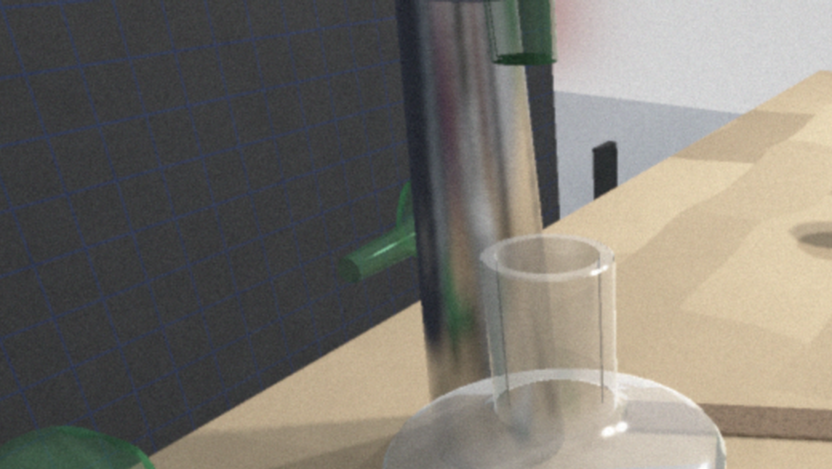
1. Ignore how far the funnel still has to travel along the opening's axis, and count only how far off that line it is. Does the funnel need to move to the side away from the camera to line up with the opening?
No
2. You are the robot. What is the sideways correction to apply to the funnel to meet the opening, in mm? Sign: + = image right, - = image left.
+2 mm
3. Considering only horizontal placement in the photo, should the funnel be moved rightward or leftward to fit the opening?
It should be moved rightward.
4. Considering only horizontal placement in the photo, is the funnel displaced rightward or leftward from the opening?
It's displaced leftward.
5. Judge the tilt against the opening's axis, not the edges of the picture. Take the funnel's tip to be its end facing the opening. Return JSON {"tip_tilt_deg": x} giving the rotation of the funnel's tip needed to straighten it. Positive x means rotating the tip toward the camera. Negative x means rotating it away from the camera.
{"tip_tilt_deg": -2}
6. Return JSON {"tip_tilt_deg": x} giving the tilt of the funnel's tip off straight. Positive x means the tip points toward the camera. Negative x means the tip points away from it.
{"tip_tilt_deg": 2}
